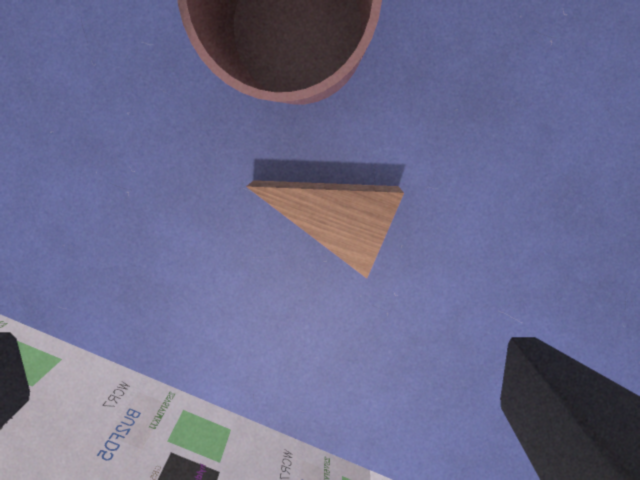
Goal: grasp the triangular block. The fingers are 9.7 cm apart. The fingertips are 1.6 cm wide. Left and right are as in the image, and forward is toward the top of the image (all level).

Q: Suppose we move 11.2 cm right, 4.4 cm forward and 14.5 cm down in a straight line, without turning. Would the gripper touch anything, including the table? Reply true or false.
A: false
